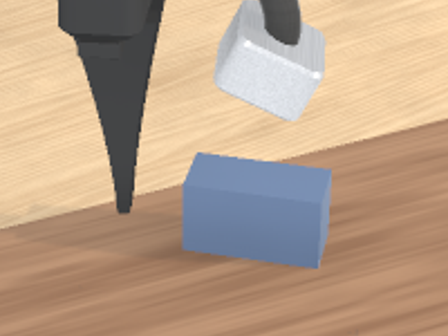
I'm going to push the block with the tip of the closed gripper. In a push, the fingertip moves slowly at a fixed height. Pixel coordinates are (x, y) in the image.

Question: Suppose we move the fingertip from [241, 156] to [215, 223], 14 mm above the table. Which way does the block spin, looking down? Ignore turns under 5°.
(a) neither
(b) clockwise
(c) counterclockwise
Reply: c

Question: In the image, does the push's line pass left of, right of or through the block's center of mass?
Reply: Left of it

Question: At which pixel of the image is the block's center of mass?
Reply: [256, 209]

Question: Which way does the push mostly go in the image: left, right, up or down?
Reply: down
